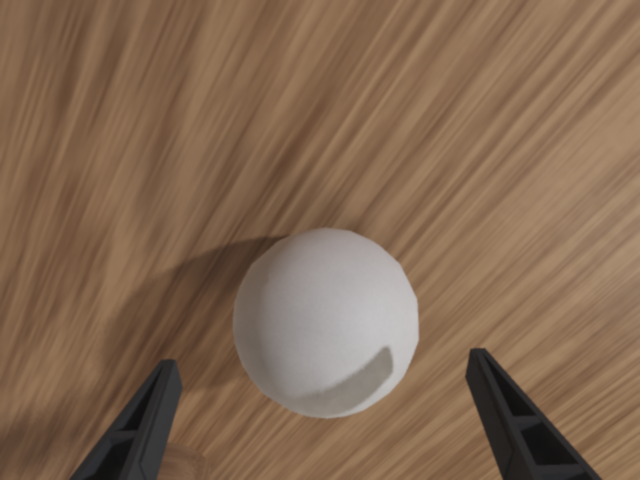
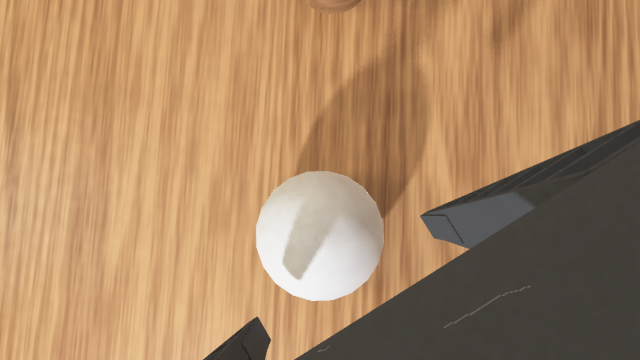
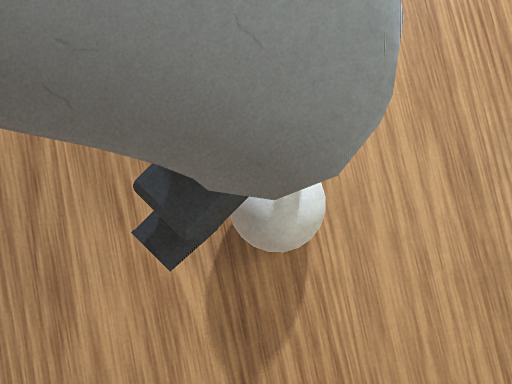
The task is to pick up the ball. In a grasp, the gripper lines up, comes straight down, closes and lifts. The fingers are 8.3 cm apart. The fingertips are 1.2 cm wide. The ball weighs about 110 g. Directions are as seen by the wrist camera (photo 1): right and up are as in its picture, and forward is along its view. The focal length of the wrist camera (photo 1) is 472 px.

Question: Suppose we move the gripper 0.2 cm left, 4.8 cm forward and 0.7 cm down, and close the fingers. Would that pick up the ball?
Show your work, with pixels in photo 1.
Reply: Open fingertips: [211, 356] and [424, 348]
Their height above the table: 4.1 cm
Way in: clear.
The fingers overlap it by 2.9 cm from their tips.
Width at the pads: 6.7 cm
Once gripped, the pads press on it about 15° from head-on.
Weight: about 110 g
Center of mass: [325, 319], 1.1 cm horizontally from the middle of where it's gripped
The pads can hold that.
Answer: Yes

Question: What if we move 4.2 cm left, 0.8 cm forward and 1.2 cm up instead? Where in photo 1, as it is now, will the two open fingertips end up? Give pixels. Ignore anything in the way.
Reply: [48, 325] and [321, 315]

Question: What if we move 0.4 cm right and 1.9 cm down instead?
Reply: [193, 440] and [480, 429]

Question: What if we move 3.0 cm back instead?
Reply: [140, 410] and [508, 396]

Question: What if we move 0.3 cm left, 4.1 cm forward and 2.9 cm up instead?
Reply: [203, 265] and [424, 257]

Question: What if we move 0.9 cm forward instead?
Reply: [187, 365] and [458, 355]

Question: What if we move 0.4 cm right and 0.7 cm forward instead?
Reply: [201, 366] and [474, 356]
